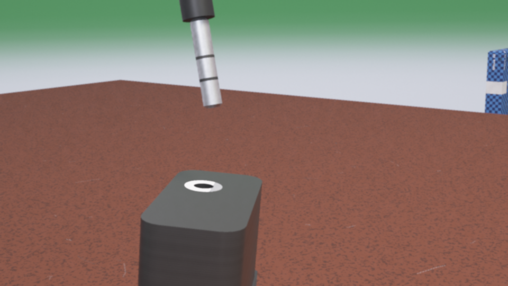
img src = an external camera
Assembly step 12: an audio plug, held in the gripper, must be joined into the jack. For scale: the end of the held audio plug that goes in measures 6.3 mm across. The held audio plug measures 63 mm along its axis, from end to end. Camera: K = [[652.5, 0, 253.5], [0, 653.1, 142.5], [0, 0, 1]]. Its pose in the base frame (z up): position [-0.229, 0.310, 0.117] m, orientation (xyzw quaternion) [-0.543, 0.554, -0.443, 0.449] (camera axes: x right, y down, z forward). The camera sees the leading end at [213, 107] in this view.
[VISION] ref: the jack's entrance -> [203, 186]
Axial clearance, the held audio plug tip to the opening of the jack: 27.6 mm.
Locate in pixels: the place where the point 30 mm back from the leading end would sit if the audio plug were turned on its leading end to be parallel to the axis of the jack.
[219, 17]
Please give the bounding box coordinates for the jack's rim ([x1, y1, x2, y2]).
[193, 183, 213, 189]
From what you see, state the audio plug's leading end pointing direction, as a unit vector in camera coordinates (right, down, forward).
[0.16, 0.99, 0.05]
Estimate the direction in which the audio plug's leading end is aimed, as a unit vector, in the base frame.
[-0.16, -0.14, -0.98]
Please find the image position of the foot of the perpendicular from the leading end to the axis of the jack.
[208, 107]
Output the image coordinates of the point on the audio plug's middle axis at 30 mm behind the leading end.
[198, 18]
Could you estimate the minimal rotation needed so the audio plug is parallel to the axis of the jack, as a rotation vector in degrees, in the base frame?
[14, -10, -1]
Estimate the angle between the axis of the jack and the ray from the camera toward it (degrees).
74 degrees
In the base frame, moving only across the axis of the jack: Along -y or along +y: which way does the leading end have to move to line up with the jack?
+y
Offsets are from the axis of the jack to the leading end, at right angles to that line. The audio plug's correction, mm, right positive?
-2 mm
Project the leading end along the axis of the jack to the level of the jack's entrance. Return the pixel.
[208, 186]
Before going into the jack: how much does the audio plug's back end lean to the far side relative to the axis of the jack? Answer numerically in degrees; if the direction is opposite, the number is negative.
10
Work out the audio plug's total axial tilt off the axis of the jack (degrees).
17 degrees
